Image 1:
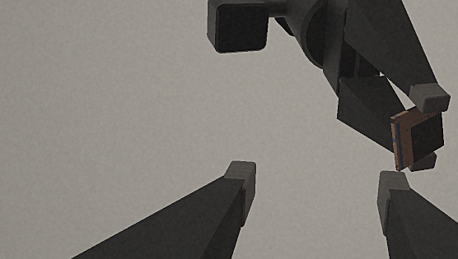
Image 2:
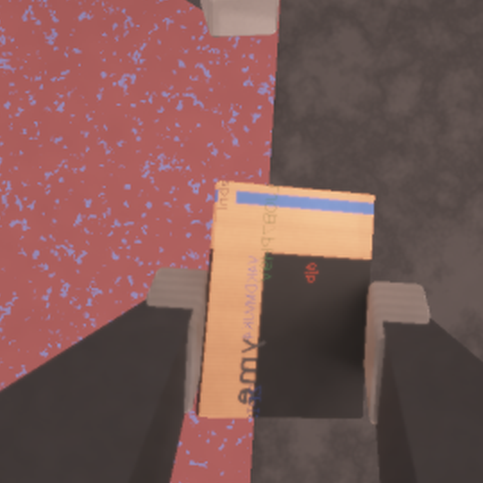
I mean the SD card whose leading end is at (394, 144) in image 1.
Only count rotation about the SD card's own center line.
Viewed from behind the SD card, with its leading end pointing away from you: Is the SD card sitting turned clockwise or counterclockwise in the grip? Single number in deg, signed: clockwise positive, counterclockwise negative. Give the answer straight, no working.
17.9
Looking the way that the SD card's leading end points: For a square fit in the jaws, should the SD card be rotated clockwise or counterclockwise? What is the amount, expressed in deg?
17.9 degrees counterclockwise
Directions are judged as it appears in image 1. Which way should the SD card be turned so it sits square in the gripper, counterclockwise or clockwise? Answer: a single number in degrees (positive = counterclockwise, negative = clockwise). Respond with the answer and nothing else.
-17.9
